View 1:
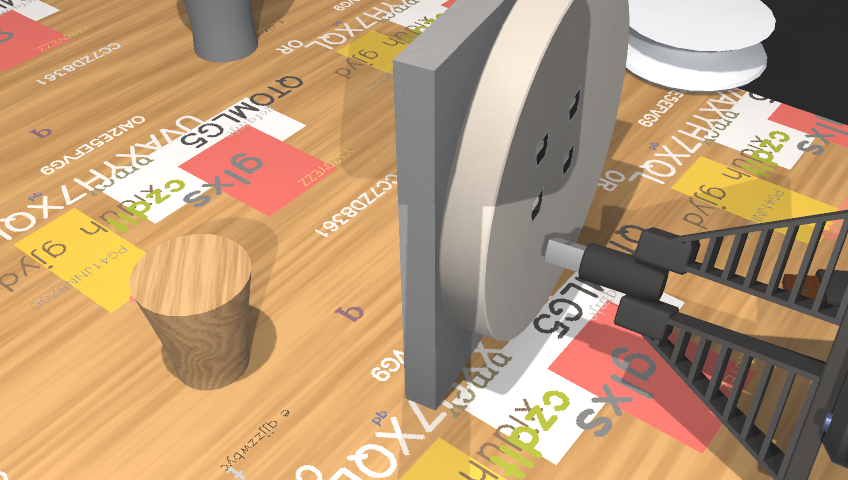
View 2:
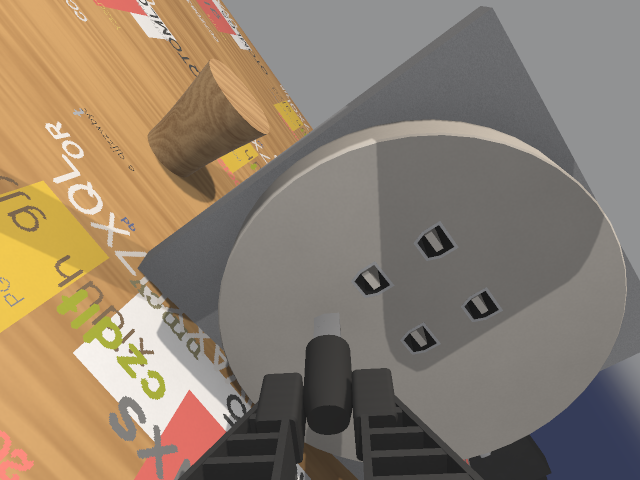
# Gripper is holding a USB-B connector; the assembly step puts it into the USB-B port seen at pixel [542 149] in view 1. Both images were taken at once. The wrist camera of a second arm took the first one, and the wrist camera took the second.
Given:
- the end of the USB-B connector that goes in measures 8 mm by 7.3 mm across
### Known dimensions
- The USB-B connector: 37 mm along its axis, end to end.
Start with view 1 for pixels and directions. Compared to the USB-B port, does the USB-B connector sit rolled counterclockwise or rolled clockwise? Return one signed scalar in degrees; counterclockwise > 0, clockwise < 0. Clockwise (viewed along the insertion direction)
-32
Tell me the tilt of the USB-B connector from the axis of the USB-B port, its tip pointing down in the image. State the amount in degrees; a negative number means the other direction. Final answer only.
0
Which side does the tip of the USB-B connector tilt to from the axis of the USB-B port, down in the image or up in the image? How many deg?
0°
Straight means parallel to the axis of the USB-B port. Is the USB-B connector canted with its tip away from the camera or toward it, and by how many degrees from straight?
Tip away from the camera, 2°
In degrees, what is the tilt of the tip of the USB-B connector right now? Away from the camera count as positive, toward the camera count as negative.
+2°
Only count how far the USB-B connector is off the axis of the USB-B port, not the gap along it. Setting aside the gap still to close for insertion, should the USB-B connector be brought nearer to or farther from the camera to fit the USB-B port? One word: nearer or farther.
nearer
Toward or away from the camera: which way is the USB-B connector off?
Away from the camera
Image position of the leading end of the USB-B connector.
(549, 249)
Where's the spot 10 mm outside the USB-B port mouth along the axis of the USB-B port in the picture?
(574, 159)
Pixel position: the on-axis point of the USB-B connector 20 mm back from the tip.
(609, 268)
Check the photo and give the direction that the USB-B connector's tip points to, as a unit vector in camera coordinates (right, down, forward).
[-0.87, -0.29, 0.39]
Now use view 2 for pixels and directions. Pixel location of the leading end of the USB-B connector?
(327, 324)
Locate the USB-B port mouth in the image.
(434, 243)
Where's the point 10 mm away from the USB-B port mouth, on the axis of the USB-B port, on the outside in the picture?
(441, 261)
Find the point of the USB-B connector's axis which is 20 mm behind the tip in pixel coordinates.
(328, 370)
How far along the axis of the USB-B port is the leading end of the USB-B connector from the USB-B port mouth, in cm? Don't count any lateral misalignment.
0.48 cm
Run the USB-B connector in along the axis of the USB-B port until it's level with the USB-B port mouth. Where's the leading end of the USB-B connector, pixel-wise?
(327, 314)
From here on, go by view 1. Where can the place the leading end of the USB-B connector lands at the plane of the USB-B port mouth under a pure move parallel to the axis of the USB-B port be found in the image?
(535, 244)
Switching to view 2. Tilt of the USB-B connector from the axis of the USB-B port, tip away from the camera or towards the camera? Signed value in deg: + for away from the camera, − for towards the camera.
+2
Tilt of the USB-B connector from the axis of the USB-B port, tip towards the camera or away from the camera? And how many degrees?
2° away
